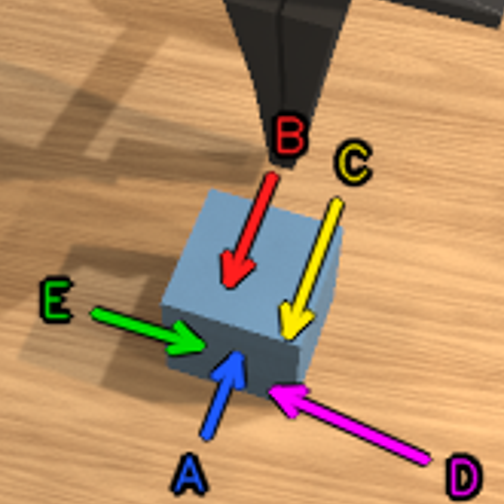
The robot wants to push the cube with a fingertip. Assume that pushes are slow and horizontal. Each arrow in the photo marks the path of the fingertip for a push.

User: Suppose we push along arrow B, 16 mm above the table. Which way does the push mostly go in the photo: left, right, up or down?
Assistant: down

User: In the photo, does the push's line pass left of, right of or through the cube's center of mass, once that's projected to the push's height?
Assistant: Left of it

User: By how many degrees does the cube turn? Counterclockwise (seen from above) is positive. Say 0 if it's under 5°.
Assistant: 13
